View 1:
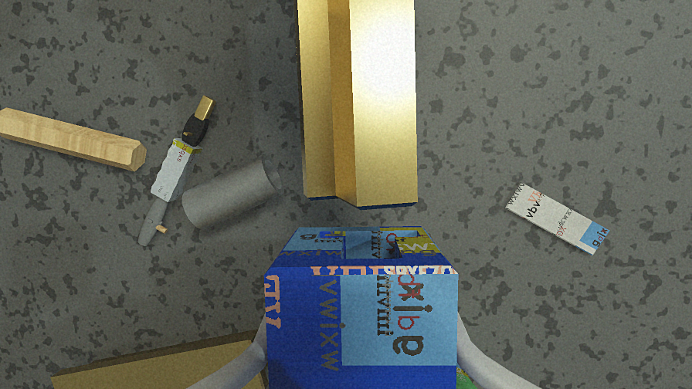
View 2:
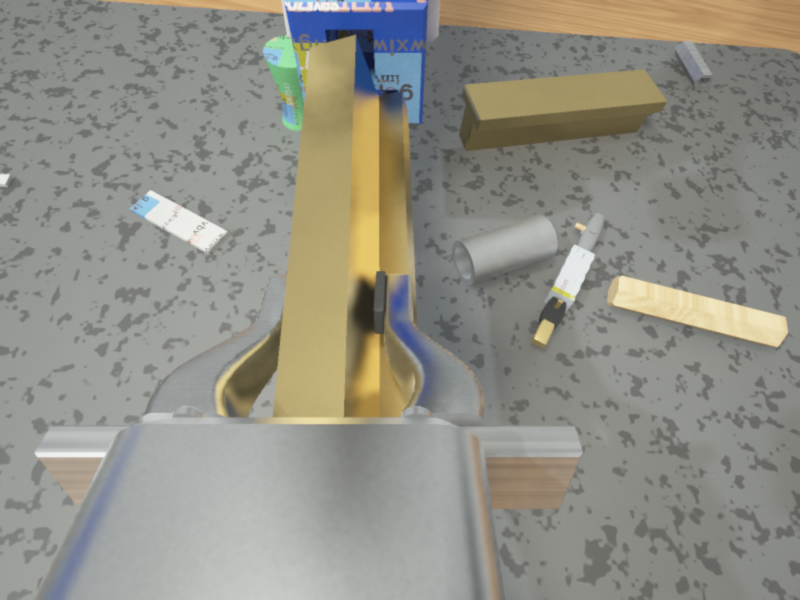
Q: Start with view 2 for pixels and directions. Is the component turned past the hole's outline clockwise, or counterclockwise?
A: counterclockwise

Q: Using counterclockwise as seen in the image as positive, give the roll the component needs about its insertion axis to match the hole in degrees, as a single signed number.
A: -15.3

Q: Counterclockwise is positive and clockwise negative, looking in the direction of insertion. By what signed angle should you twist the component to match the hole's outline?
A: -15.3°

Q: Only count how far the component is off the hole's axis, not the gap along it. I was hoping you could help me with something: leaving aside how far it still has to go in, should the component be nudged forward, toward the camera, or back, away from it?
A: back

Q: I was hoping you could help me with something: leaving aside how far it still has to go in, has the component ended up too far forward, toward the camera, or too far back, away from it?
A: forward

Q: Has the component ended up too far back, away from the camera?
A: No

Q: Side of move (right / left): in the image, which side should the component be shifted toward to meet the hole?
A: Right

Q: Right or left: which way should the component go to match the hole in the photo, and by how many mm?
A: Right, 0.7 mm
